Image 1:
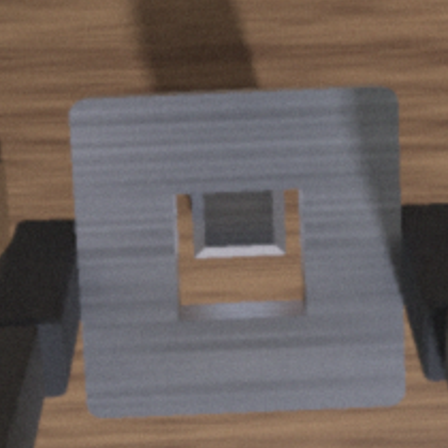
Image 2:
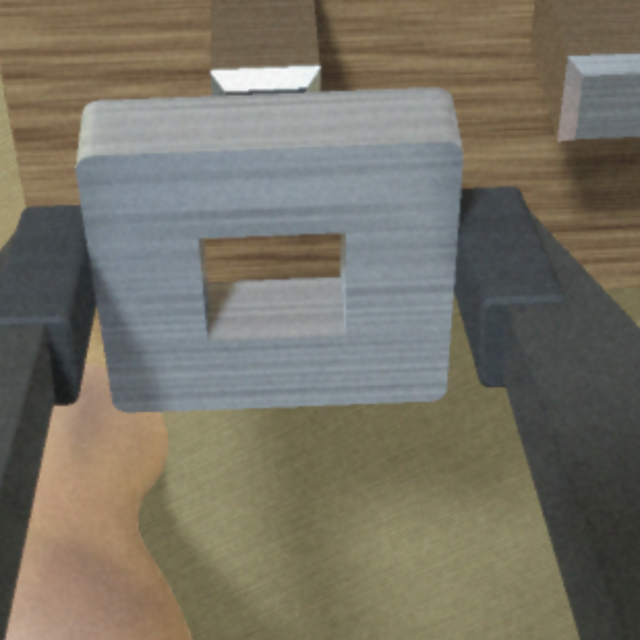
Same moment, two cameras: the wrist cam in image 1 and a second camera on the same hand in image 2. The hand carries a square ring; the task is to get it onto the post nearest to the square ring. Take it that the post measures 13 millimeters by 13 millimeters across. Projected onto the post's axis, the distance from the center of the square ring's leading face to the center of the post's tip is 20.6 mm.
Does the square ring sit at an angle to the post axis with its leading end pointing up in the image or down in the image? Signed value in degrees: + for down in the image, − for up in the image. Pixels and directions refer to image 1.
0
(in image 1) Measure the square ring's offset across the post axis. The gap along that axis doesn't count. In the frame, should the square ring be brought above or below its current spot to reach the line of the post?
Above
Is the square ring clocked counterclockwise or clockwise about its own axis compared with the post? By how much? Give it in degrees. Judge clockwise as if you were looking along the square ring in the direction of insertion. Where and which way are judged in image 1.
0°
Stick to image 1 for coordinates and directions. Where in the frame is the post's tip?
(238, 212)
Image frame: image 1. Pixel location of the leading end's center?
(239, 242)
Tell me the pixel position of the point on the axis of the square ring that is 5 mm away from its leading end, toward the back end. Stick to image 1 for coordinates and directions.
(239, 249)
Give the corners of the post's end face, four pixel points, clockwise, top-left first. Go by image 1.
(202, 179), (271, 176), (274, 244), (205, 247)
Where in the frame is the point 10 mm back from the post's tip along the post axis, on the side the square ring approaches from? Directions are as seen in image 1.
(239, 223)
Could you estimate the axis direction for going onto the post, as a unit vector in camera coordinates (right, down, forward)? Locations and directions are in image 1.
[0.00, -0.14, 0.99]
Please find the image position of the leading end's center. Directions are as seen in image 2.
(272, 230)
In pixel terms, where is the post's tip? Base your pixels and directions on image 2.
(267, 120)
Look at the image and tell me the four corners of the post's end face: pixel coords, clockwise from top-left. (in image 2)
(225, 90), (306, 87), (307, 150), (229, 153)
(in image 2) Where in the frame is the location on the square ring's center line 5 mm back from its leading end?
(273, 261)
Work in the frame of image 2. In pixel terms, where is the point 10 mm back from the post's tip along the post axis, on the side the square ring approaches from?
(269, 174)
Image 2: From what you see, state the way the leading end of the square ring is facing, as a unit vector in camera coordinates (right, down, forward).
[-0.02, -0.65, 0.76]
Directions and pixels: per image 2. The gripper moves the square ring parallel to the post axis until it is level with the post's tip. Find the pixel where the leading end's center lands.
(267, 115)
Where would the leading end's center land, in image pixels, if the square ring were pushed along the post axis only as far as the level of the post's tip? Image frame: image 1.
(237, 218)
